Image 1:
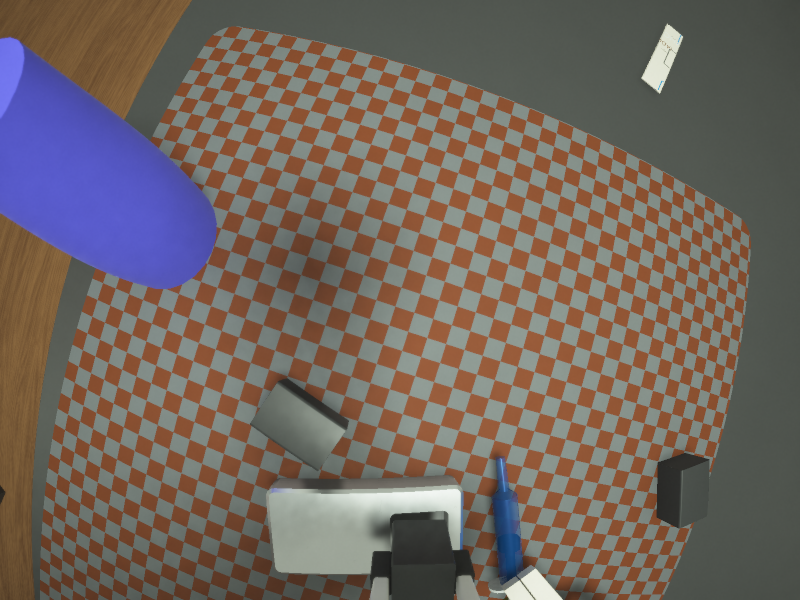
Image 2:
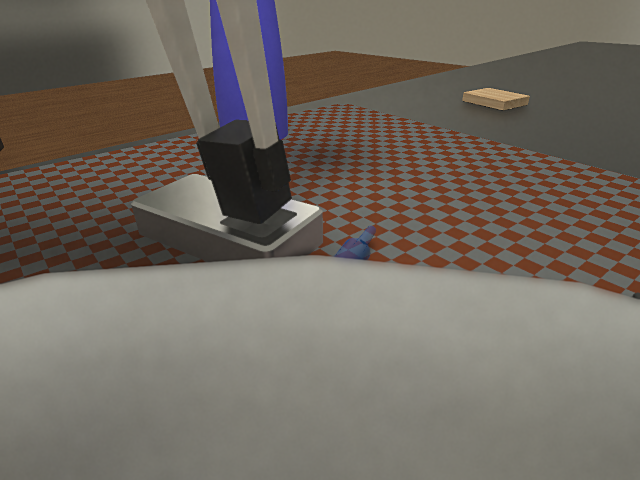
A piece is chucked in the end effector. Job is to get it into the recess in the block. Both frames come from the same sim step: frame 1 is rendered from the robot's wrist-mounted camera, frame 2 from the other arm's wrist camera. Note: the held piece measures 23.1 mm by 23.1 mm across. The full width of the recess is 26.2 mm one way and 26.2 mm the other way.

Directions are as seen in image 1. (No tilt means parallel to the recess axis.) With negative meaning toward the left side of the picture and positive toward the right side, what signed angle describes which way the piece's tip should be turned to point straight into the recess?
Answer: -6.5°

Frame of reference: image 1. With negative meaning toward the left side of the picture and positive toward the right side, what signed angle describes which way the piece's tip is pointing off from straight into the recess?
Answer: +6.5°

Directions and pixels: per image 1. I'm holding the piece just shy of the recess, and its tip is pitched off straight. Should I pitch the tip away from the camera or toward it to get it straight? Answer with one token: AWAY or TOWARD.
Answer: AWAY

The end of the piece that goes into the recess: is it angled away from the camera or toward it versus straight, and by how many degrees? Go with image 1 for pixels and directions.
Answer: Toward the camera, 5.4°

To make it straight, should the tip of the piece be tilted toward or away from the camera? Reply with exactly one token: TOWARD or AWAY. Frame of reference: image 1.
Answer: AWAY
